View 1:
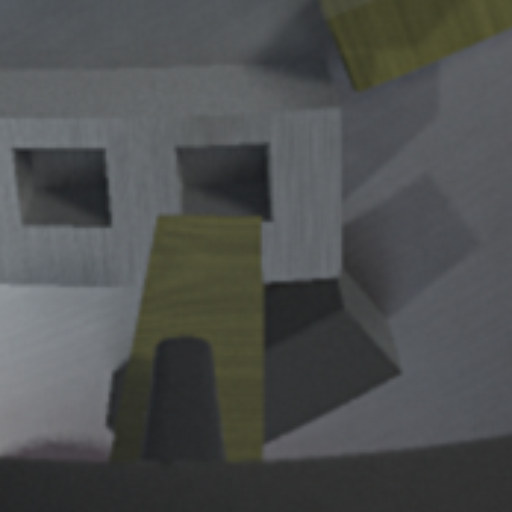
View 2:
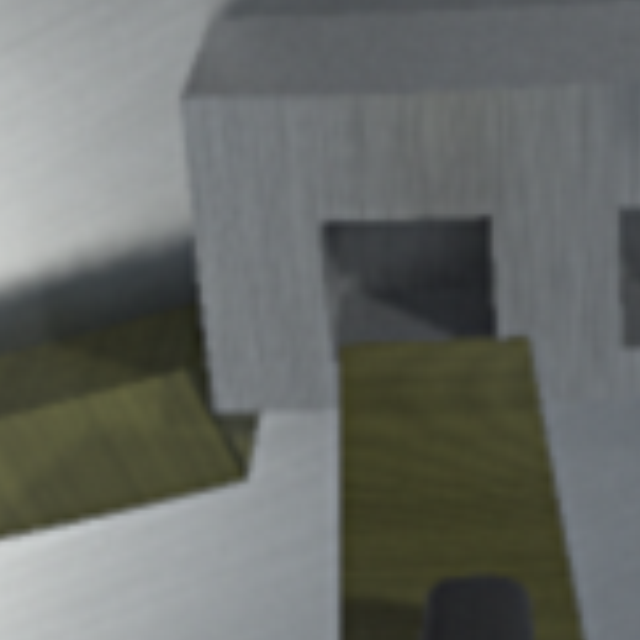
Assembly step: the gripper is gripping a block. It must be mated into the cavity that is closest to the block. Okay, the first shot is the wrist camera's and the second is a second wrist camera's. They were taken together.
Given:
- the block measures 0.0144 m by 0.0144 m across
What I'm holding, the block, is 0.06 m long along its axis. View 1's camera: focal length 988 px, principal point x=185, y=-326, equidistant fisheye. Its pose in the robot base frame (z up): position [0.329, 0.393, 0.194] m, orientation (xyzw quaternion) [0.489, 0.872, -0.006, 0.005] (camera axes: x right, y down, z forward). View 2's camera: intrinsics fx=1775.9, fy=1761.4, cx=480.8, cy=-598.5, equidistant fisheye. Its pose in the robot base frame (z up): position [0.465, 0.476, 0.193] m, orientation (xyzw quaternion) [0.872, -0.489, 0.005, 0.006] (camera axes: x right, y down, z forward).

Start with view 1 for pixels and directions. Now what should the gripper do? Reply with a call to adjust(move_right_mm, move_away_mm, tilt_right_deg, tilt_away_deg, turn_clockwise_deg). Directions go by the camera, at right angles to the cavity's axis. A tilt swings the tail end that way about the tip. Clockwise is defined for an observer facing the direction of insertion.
adjust(2.5, -0.2, 3, 1, -2)
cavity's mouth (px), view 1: x=225, y=185
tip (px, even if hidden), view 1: x=210, y=255
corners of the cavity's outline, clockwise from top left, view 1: x=175, y=146, x=271, y=142, x=273, y=221, x=180, y=225
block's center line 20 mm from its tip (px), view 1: x=203, y=336
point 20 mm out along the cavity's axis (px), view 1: x=228, y=251
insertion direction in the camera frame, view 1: [0.01, 0.01, 1.00]
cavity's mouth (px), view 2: x=409, y=291
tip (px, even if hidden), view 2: x=436, y=409
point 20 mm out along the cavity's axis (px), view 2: x=404, y=409
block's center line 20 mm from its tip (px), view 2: x=449, y=562
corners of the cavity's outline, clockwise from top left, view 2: x=318, y=221, x=490, y=215, x=498, y=357, x=331, y=362
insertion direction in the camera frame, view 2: [-0.01, -0.01, 1.00]
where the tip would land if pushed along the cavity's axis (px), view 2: x=438, y=288
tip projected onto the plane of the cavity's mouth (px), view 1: x=209, y=187
